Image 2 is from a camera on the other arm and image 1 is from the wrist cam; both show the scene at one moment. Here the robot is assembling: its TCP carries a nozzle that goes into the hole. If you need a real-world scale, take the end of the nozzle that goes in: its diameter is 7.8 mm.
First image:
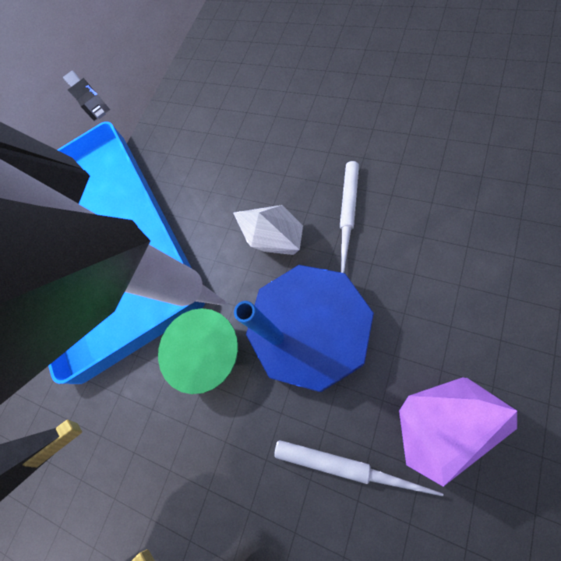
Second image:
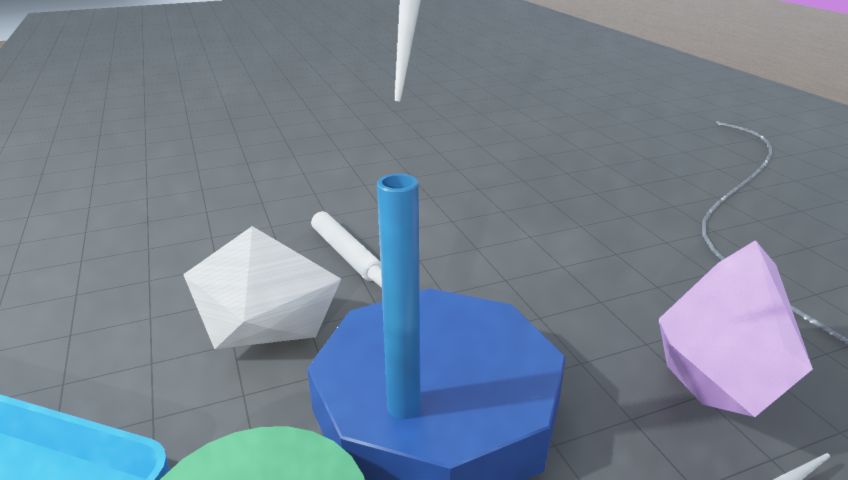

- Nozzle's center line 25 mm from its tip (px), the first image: [208, 296]
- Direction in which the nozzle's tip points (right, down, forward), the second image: [-0.14, 0.82, 0.56]
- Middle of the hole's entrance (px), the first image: [244, 311]
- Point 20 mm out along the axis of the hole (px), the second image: [395, 113]
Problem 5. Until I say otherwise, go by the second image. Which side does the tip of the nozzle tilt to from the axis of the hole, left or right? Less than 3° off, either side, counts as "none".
Left
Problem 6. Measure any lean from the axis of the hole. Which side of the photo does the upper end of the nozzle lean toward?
The right.
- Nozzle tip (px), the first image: [226, 304]
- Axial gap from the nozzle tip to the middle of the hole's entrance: 24 mm
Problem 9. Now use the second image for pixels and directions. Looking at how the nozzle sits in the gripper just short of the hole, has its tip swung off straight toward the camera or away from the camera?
Its tip has swung 4° away from the camera.
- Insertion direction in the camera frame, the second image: [0.00, 0.86, 0.50]
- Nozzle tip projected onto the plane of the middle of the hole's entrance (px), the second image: [399, 185]
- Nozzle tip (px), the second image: [397, 100]
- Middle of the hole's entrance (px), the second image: [397, 181]
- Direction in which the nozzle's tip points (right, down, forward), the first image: [0.11, 0.18, 0.98]
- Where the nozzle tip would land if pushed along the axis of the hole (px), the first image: [242, 315]
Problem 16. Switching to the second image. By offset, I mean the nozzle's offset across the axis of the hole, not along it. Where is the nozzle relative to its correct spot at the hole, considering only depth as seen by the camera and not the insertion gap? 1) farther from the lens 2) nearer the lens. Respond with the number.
2
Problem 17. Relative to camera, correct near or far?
Far
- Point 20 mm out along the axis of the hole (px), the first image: [232, 301]
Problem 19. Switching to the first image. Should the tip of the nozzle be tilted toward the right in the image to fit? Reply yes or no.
yes
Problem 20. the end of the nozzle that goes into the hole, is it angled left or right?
left
